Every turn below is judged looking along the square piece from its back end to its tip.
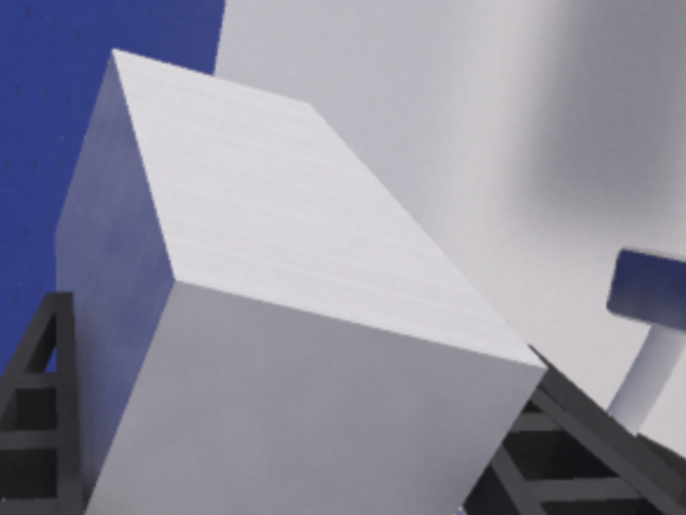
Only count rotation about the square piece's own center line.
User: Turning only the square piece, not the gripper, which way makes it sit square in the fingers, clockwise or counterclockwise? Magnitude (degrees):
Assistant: Counterclockwise, 17°

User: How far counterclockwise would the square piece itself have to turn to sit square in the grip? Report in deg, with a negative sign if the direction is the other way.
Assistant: 17
